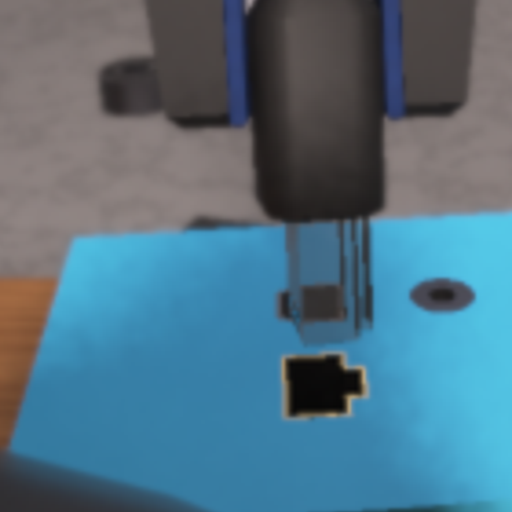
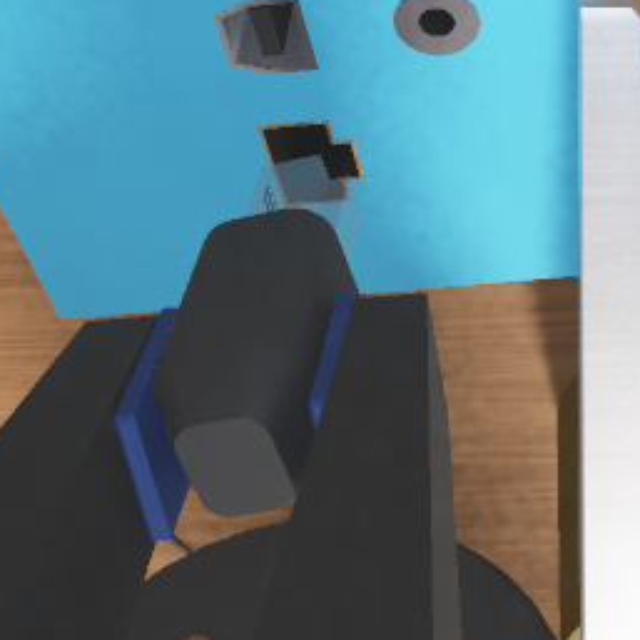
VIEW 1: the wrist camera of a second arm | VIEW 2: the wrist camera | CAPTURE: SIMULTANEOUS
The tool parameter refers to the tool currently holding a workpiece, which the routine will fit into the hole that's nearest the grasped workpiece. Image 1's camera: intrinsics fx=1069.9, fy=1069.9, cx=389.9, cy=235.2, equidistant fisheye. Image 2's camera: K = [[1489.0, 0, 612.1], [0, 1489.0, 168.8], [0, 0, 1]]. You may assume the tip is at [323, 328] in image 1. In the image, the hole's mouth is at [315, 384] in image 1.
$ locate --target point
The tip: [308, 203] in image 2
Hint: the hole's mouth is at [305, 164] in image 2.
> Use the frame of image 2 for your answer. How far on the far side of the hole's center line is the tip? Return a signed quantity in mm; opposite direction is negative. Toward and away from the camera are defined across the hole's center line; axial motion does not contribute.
-1.4
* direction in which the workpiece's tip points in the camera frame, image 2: [-0.03, -0.51, 0.86]

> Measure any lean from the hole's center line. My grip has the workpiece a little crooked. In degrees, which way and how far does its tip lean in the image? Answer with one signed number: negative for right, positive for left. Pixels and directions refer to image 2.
-4°

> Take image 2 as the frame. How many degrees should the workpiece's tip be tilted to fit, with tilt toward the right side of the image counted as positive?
-4°

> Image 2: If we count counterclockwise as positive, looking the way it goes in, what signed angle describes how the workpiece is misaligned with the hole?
8°

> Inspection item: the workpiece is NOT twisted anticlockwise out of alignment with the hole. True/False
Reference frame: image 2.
False
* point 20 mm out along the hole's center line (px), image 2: [285, 298]
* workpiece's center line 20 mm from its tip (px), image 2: [278, 310]
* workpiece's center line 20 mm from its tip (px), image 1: [316, 162]

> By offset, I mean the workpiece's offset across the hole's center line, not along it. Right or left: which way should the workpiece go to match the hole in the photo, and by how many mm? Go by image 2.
Left, 1.0 mm
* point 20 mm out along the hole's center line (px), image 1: [307, 240]

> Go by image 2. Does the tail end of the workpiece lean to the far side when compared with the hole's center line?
no

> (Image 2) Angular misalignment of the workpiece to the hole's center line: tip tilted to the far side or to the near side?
far side
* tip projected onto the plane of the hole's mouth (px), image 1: [326, 379]
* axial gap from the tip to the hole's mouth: 7.4 mm
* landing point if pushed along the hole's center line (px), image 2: [315, 157]
